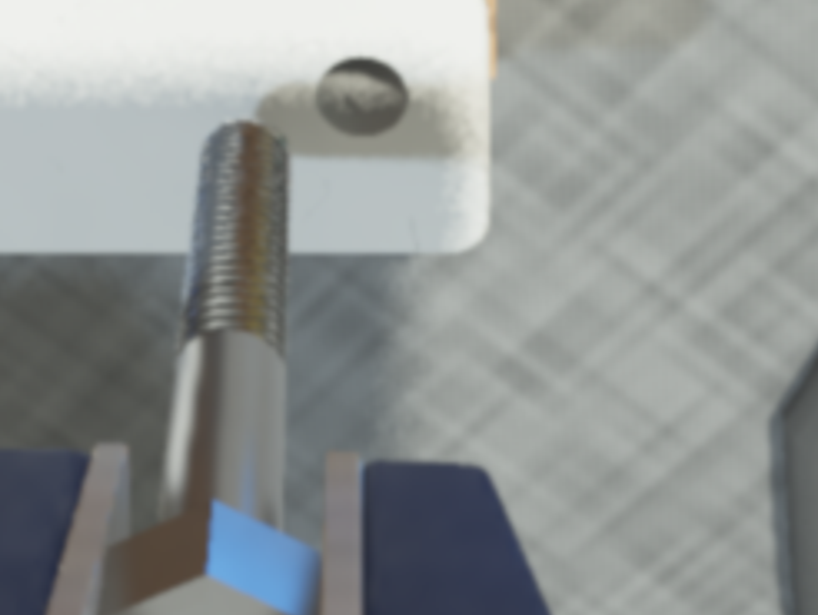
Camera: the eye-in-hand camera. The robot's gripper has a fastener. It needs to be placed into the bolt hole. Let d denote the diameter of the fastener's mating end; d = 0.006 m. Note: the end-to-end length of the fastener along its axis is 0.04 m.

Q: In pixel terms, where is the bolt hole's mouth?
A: (361, 96)

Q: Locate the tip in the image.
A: (245, 156)

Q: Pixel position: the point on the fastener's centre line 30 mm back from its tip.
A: (221, 506)

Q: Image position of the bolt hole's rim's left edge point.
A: (315, 92)

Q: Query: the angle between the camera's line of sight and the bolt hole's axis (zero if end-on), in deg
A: 31 deg

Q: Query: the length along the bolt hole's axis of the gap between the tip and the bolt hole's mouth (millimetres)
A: 4.5 mm

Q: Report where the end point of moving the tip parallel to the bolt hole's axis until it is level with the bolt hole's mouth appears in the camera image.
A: (250, 118)

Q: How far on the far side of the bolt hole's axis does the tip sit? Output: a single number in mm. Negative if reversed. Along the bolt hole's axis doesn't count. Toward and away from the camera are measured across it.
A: 2.4

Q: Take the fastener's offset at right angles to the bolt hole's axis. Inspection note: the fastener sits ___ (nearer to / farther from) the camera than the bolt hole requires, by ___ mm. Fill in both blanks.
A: Farther from, 2.4 mm

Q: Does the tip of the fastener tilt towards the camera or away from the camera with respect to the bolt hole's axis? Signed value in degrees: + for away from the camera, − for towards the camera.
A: 1

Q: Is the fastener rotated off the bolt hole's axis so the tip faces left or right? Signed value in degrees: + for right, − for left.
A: -2

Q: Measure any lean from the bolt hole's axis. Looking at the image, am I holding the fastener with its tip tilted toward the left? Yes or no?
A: Yes
